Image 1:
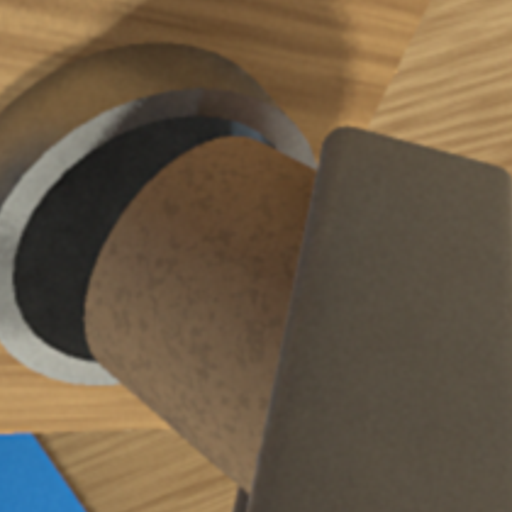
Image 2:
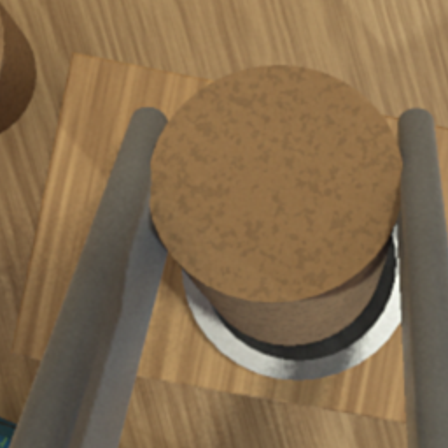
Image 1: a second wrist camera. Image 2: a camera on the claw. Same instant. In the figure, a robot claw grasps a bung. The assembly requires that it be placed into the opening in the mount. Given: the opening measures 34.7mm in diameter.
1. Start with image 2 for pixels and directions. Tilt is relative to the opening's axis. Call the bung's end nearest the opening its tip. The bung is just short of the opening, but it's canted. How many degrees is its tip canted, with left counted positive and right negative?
-4°
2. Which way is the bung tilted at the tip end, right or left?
Right
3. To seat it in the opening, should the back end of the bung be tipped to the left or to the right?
right
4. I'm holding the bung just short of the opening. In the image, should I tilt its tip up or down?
Up
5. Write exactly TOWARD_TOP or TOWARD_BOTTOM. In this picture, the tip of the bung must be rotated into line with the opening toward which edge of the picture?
TOWARD_TOP
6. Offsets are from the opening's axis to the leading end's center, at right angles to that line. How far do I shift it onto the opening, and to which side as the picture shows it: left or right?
1 mm to the right
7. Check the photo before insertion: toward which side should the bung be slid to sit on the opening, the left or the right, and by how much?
The right, 1 mm
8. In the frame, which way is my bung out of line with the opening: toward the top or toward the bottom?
top
